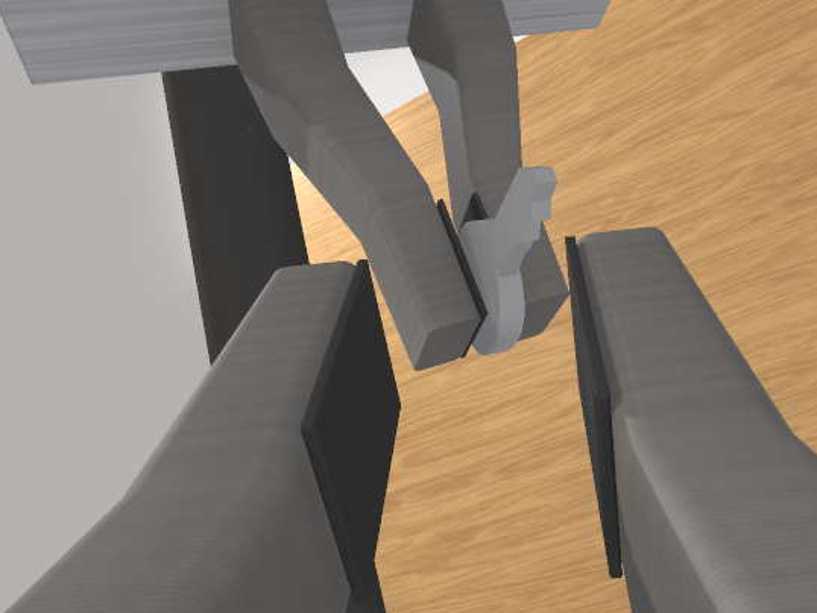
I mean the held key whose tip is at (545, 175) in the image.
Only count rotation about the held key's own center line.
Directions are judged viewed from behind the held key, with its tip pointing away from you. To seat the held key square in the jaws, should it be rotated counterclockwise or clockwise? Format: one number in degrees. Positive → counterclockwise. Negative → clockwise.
-5
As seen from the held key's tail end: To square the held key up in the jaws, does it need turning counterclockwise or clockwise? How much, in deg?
5 deg clockwise
